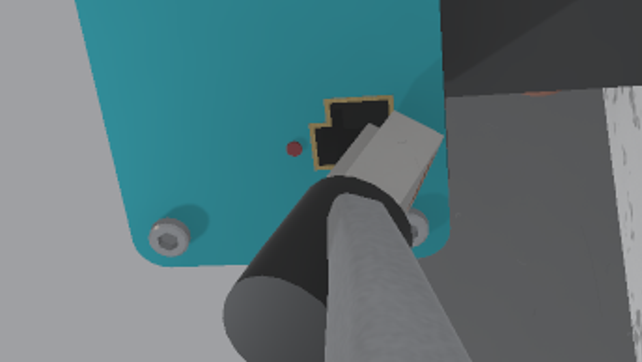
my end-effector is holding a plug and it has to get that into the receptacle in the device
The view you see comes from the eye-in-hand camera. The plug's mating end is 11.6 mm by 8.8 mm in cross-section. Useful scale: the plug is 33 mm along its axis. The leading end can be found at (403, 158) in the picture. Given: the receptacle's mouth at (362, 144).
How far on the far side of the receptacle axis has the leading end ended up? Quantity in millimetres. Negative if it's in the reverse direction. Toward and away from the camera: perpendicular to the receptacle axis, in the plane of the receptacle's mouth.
-0.5
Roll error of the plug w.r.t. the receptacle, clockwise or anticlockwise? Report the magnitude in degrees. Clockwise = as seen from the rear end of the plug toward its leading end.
clockwise, 23.7°
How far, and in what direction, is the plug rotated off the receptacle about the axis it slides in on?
23.7 degrees clockwise
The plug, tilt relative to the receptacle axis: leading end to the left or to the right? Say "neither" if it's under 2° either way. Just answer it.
right
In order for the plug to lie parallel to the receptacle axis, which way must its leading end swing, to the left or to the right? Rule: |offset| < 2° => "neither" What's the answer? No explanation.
left
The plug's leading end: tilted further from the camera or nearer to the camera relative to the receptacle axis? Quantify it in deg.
nearer, 1.5°
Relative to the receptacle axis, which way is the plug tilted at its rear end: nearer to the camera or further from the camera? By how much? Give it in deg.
further, 1.5°
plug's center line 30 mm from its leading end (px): (297, 312)
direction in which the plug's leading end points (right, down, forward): [0.44, -0.48, 0.76]
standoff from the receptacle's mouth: 3.9 mm
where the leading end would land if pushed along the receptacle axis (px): (403, 141)
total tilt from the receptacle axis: 20.2°
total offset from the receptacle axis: 5.1 mm
